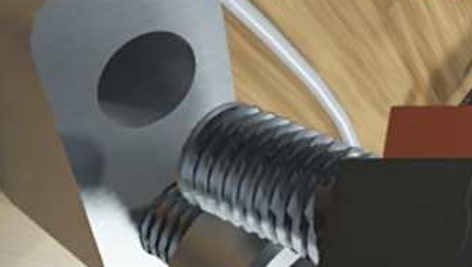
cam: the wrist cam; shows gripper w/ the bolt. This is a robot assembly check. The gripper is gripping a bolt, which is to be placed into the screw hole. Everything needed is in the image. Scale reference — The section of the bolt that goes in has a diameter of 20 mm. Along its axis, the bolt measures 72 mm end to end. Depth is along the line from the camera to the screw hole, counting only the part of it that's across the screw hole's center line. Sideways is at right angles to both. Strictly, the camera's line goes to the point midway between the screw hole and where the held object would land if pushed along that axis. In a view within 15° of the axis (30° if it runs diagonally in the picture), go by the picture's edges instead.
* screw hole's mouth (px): [150, 79]
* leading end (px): [219, 150]
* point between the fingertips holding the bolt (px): [467, 217]
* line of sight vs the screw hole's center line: 41.6 deg
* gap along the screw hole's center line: 21.7 mm
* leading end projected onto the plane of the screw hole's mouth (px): [145, 105]

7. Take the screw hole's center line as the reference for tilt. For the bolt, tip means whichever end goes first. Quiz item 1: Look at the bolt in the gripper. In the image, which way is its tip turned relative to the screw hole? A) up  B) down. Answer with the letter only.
B

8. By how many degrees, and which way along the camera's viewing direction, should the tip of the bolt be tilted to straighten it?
1.6° away from the camera

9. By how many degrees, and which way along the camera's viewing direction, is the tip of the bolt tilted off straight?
1.6° toward the camera

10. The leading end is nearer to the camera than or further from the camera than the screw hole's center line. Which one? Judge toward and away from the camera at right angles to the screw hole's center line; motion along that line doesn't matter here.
further

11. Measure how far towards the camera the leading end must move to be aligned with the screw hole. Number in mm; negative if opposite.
+3.1
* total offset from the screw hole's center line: 5.5 mm
